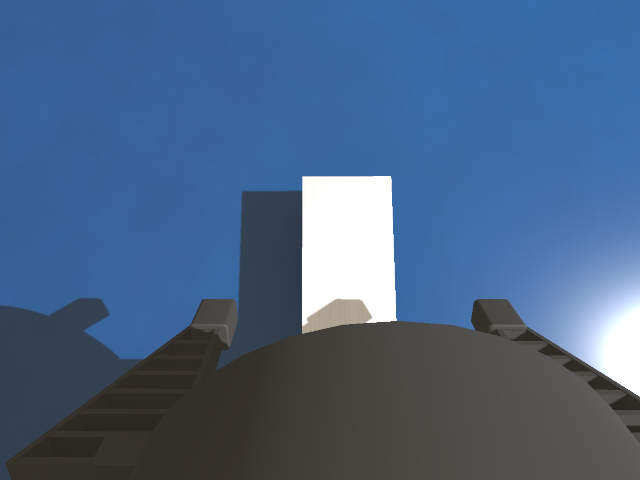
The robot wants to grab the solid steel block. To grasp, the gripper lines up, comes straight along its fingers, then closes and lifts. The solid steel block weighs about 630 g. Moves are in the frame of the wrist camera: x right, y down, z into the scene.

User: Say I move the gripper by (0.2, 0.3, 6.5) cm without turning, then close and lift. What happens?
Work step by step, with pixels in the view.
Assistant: Open fingertips: (267, 294) and (428, 294)
Their height above the table: 0.8 cm
Way in: clear.
The fingers overlap it by 3.1 cm from their tips.
Width at the pads: 3.6 cm
Once gripped, the pads press on it head-on.
Weight: about 630 g
Center of mass: (346, 265)
The pads can hold that.
Answer: It's held firmly, and lifts cleanly.

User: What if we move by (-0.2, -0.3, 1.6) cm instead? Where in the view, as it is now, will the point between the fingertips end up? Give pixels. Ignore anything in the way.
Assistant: (344, 293)
